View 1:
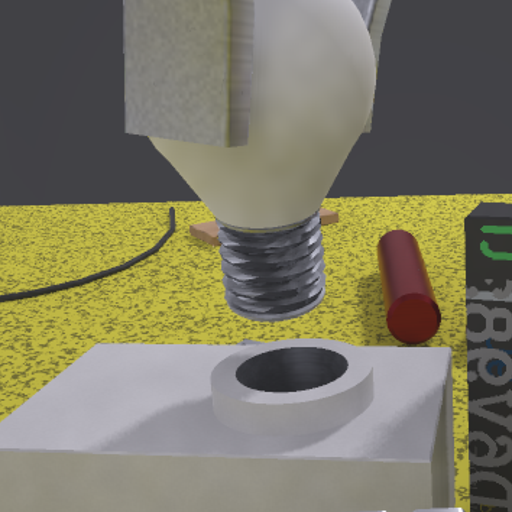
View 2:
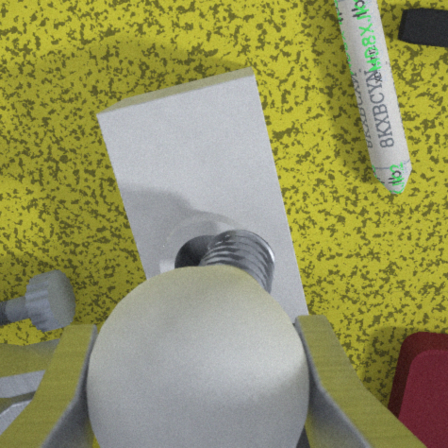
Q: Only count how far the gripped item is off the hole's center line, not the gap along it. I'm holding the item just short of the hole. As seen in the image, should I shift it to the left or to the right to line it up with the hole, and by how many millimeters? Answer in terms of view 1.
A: To the right, 2 mm

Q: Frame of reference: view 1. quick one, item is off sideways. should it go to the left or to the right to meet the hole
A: to the right

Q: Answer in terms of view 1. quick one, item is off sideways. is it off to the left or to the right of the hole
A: to the left

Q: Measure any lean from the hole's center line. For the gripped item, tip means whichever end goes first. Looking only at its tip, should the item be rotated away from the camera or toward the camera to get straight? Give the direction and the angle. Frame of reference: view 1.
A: Toward the camera, 12°

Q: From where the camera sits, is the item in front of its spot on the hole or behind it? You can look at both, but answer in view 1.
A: behind
